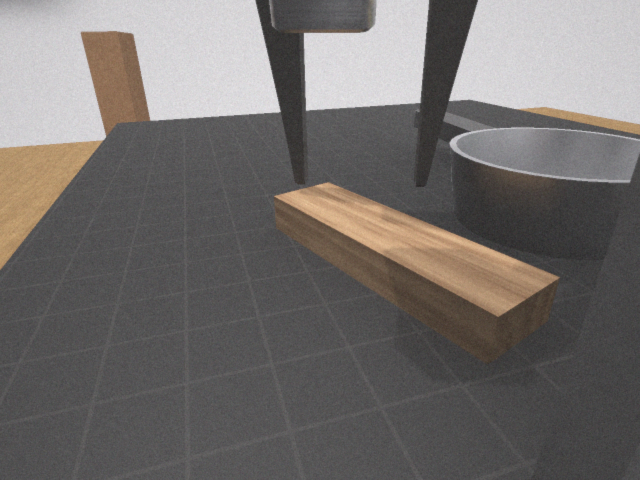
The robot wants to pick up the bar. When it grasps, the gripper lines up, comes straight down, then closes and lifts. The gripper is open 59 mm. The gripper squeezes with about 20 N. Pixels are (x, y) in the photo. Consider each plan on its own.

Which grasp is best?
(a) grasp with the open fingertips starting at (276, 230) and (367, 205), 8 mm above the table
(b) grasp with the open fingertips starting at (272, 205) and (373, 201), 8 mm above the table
(a)

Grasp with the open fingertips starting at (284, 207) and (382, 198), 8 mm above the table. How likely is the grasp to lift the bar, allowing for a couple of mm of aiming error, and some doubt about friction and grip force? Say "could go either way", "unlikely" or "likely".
unlikely

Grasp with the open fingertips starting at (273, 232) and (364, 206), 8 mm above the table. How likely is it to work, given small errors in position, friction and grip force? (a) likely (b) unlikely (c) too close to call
a

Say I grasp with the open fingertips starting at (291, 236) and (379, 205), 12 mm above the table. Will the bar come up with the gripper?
Yes

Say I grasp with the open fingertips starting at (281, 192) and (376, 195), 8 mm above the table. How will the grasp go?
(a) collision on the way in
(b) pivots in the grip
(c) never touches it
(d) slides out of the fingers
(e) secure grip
c

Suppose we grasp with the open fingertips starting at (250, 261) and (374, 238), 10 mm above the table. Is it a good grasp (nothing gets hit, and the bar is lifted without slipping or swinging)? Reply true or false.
false

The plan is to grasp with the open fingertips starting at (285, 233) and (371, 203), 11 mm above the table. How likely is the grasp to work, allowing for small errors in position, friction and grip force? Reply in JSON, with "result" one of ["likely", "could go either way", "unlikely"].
{"result": "likely"}
